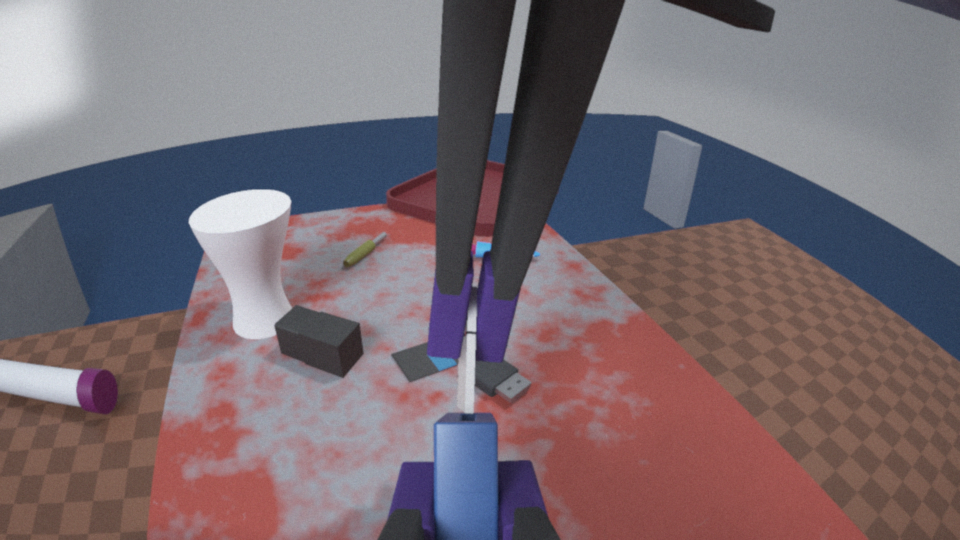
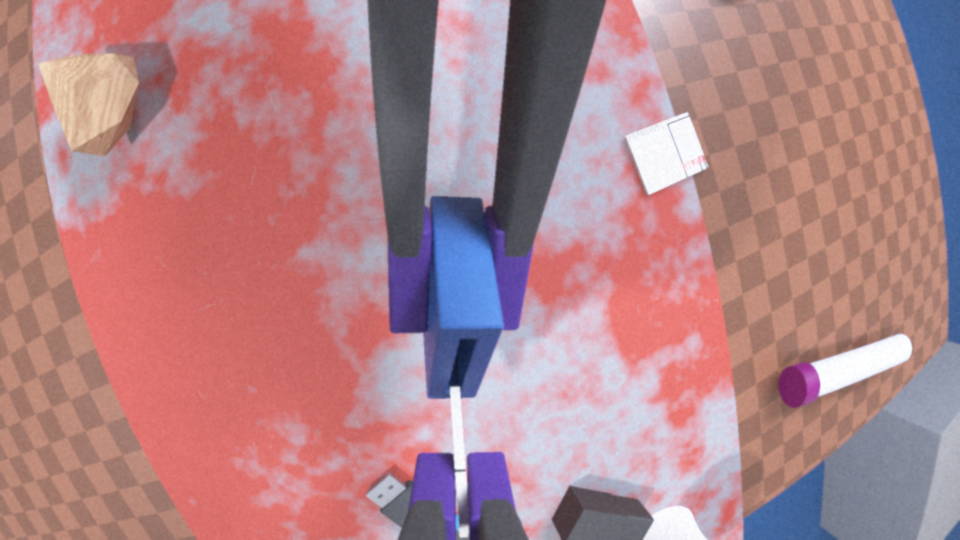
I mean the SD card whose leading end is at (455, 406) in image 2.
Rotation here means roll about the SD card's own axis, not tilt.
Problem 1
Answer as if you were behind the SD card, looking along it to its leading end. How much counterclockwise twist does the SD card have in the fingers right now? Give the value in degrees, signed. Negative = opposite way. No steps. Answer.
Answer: 0
